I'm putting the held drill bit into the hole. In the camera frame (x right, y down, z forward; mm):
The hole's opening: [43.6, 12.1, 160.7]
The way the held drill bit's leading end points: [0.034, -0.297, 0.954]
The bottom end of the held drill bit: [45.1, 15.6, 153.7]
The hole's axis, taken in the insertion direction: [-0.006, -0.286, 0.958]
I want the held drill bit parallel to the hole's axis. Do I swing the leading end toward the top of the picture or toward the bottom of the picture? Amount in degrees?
1° down

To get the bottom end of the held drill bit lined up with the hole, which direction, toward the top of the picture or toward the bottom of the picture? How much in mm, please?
1.4 mm up

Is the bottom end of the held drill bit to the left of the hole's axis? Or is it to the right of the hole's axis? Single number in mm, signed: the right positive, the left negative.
1.5

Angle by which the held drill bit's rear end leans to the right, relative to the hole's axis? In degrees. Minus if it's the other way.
-2
